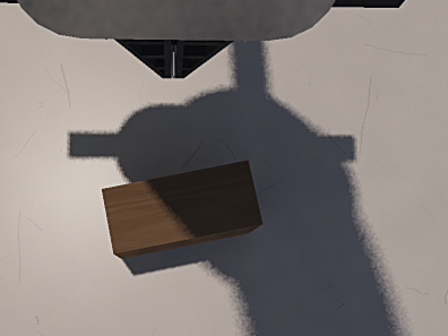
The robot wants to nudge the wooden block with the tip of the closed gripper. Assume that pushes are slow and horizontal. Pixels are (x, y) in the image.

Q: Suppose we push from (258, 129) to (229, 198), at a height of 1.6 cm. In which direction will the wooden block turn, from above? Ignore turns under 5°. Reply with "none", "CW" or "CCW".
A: CW

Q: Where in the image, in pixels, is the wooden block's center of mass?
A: (180, 212)
